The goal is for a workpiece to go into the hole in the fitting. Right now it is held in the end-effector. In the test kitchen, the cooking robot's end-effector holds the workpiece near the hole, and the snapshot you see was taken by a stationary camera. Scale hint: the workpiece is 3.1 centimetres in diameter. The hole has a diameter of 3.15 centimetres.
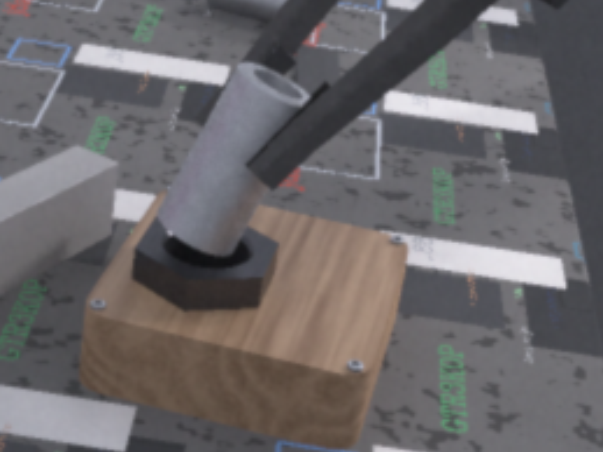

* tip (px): (194, 231)
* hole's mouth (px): (208, 245)
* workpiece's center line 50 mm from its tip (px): (260, 114)
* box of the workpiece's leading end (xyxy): [157, 207, 232, 255]
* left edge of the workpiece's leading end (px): (157, 211)
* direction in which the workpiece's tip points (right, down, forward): [-0.47, 0.83, 0.28]
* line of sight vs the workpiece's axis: 70.7°
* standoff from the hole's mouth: 7.0 mm
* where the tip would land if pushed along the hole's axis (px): (192, 248)
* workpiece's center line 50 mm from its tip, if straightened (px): (211, 105)
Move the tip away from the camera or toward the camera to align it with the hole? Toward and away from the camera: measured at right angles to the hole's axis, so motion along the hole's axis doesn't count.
away
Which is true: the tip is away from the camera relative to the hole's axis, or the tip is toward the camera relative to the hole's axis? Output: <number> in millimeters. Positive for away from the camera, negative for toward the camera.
-3.5
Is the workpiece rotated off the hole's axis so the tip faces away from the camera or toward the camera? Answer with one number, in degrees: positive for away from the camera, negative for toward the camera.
-7.3
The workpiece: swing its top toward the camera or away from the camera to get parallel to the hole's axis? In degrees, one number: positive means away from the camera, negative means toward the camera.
-7.3
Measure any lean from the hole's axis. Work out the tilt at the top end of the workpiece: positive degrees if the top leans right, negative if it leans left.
+20.8°
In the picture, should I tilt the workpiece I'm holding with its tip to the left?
No
